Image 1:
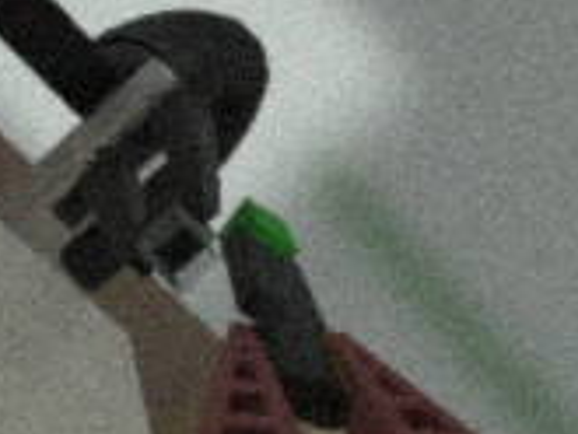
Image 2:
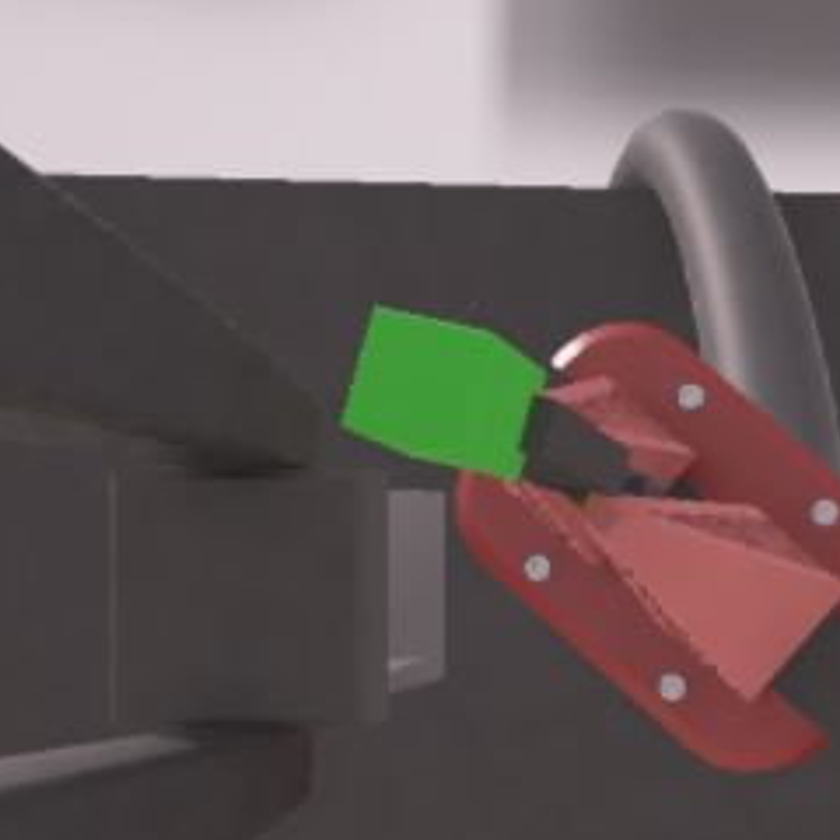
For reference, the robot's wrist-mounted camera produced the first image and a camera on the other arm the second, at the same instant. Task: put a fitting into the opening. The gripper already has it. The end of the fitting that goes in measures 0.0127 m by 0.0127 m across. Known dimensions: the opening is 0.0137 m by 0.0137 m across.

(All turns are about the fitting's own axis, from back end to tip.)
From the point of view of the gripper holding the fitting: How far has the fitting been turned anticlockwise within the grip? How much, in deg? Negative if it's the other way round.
-28
